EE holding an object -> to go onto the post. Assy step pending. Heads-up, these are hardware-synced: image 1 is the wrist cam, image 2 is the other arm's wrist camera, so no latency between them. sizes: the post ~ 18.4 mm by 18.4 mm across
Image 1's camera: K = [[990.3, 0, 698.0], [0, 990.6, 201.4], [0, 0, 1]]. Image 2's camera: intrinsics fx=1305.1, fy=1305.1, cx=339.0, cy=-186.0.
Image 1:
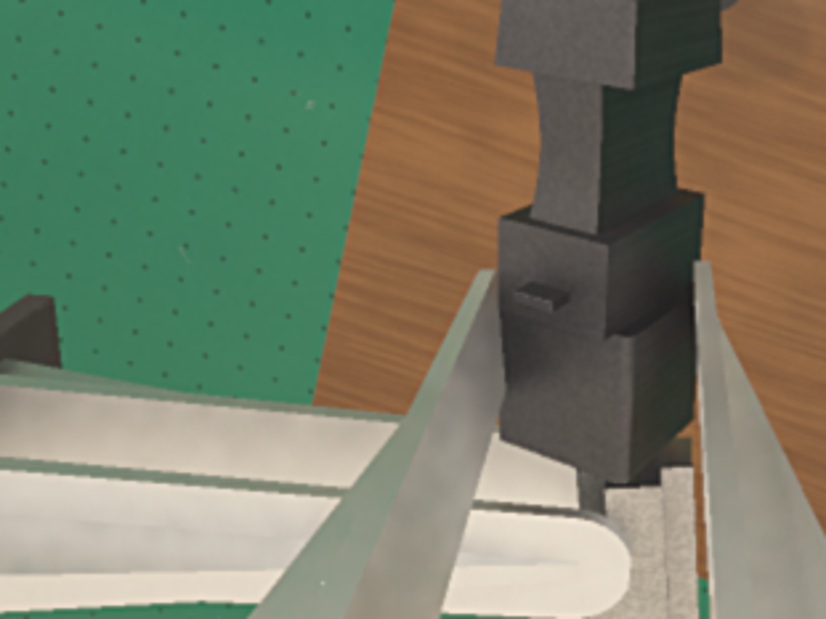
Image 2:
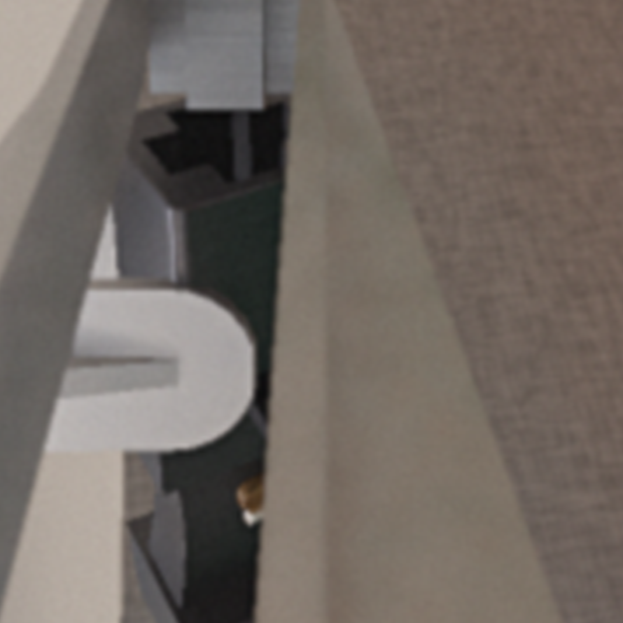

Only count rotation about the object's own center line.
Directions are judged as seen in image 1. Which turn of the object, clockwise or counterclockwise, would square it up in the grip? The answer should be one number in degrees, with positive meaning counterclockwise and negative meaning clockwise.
29
